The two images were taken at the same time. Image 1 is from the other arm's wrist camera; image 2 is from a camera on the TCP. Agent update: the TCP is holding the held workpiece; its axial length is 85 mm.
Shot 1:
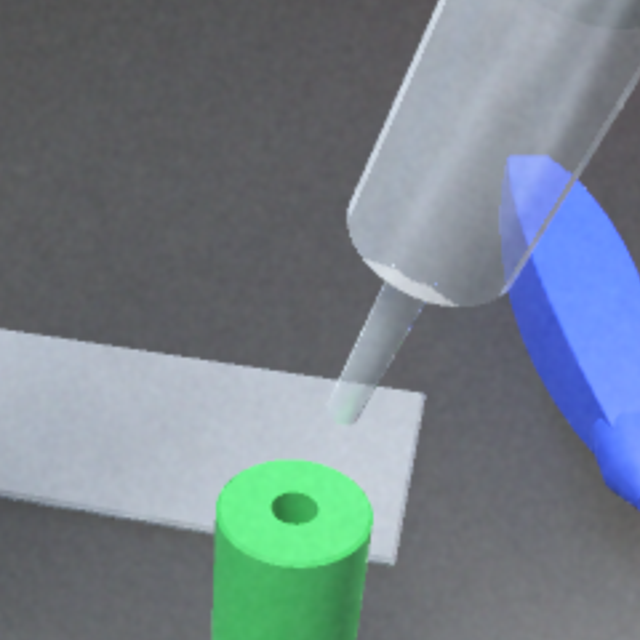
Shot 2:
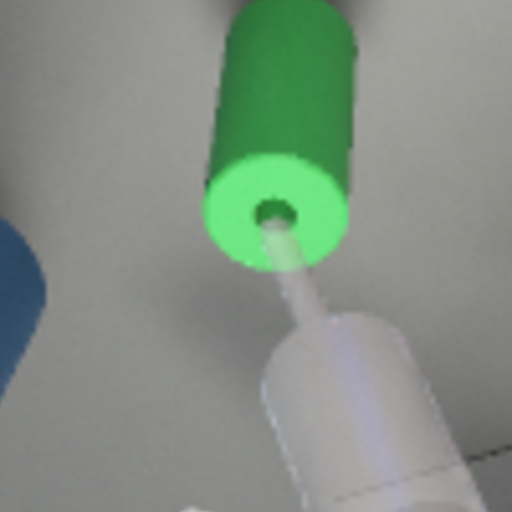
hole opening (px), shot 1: (294, 508)
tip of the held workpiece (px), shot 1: (342, 411)
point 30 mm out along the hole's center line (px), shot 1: (319, 221)
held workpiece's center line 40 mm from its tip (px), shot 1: (539, 36)
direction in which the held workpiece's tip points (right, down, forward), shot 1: [-0.22, 0.55, 0.81]
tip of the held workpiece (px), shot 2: (274, 230)
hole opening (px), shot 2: (275, 216)
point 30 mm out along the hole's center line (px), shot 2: (255, 416)
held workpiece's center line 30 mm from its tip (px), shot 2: (362, 435)
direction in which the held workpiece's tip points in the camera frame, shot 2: [-0.31, -0.65, 0.70]
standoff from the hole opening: 8.9 mm
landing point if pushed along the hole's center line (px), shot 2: (280, 175)
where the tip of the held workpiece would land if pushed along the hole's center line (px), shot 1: (334, 486)

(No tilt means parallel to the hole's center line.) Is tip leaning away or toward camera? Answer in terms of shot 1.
away

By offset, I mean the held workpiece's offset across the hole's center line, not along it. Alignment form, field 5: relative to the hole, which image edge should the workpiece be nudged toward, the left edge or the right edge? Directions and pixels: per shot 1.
Left edge

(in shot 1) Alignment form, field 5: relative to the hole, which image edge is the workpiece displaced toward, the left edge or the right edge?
Right edge

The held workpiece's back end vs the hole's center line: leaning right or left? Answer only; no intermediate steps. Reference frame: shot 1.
right

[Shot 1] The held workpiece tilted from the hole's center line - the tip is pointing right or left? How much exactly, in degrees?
left, 14°

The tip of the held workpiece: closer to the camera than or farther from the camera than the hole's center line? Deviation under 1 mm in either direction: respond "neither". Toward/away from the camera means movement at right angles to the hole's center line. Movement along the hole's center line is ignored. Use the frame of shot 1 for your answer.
farther

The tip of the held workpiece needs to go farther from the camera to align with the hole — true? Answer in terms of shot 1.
no

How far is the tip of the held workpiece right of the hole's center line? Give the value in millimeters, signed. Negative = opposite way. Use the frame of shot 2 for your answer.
0.1
